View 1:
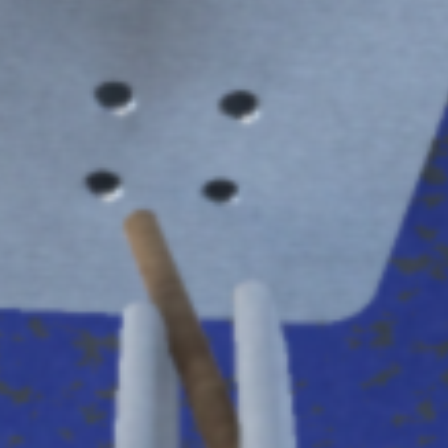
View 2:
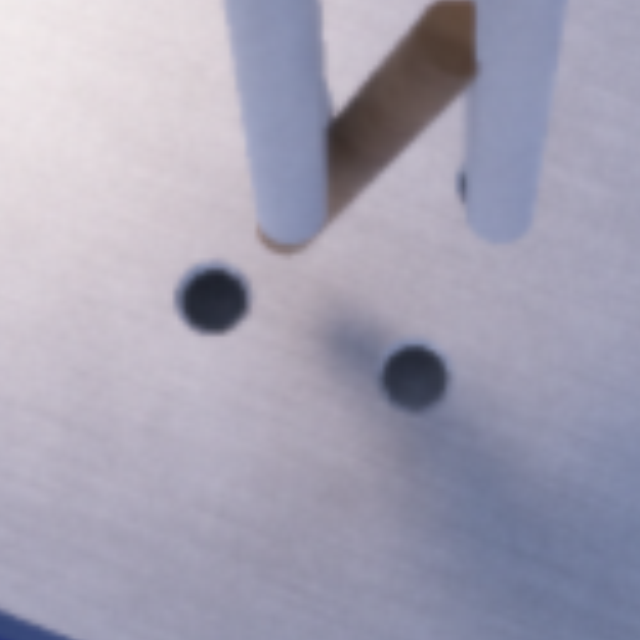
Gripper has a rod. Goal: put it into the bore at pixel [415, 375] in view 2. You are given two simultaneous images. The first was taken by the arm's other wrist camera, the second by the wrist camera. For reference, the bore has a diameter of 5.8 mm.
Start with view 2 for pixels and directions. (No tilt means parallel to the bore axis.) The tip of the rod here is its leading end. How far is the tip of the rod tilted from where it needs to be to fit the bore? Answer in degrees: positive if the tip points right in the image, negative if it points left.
-16°
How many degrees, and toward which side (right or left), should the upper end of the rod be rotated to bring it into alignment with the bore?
16° to the left
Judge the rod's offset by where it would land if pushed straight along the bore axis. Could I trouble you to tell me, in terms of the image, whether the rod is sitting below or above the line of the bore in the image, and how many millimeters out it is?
Above, 10.5 mm
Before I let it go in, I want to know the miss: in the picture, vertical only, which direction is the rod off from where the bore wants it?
Up
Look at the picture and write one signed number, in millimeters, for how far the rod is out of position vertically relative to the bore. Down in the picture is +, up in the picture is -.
-10.5 mm
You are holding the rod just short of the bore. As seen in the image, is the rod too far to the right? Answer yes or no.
No
